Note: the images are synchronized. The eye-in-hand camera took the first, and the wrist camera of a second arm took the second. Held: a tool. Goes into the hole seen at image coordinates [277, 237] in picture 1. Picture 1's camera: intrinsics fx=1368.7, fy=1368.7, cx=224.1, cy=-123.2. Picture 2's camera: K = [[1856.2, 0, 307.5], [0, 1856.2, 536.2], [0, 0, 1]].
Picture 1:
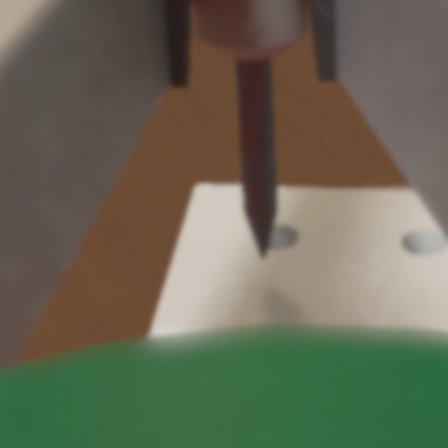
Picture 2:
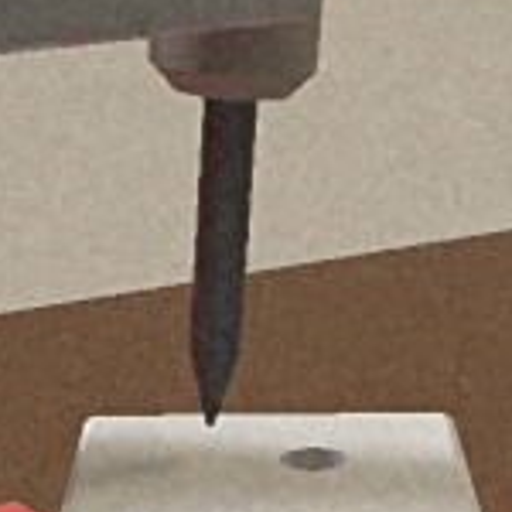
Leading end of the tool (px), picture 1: (263, 257)
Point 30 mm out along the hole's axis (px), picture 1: (267, 14)
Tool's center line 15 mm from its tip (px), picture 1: (257, 139)
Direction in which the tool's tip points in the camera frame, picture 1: [0.05, 0.97, 0.24]
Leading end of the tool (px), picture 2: (210, 426)
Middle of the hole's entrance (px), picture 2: (313, 458)
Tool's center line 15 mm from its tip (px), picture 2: (221, 241)
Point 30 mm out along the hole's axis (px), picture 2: (313, 79)
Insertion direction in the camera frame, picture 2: [0.00, 0.93, 0.38]
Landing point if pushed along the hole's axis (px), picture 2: (210, 457)
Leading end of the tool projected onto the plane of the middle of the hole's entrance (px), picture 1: (264, 276)
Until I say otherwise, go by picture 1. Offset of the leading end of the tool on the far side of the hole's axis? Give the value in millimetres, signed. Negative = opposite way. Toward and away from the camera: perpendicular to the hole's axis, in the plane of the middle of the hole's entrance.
-8.1
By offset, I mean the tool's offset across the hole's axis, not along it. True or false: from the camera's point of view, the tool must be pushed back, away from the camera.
True
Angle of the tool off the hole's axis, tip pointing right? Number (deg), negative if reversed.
0.2
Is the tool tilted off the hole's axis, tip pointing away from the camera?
No
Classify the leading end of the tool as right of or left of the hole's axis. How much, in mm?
1.8 mm left
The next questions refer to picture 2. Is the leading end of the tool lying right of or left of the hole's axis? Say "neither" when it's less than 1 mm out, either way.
Left
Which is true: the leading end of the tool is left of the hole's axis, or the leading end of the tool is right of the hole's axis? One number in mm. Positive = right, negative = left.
-8.3
